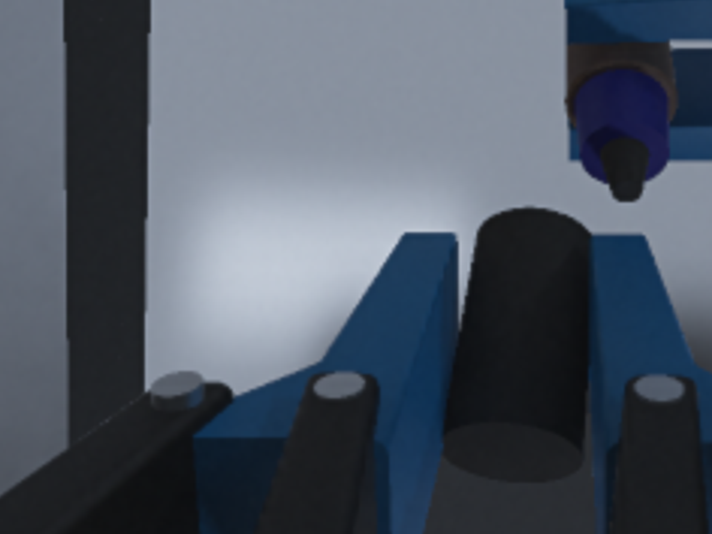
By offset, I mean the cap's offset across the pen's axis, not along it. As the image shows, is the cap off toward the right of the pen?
No
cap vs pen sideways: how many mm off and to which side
14.1 mm, left
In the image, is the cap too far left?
Yes
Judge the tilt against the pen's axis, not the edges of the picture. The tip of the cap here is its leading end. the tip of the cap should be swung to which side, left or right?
left
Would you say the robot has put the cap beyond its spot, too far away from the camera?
Yes
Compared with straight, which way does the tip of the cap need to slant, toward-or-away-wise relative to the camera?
Away from the camera
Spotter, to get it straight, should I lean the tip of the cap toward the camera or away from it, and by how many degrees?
Away from the camera, 5.1°
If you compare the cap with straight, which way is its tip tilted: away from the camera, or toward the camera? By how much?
Toward the camera, 5.1 degrees
